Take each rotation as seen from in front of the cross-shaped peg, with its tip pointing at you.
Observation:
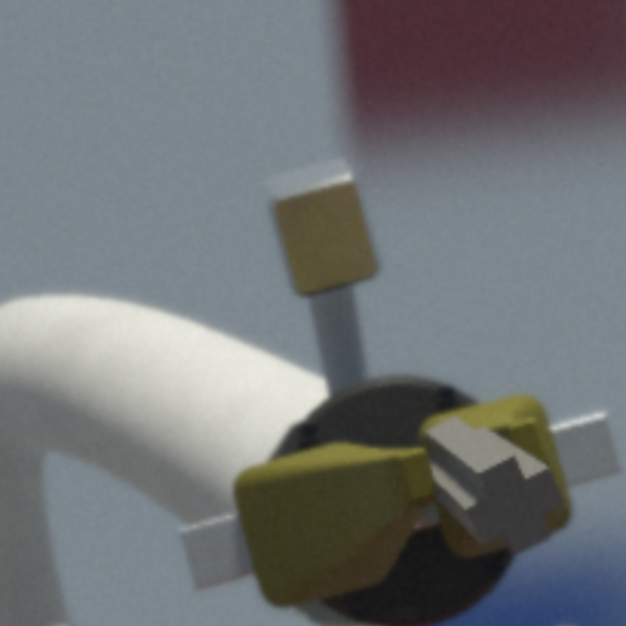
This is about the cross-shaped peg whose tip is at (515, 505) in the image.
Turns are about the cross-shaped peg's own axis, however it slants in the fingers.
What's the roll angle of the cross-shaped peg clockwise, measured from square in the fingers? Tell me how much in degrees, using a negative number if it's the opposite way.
-11
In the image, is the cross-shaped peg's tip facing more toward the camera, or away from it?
Toward
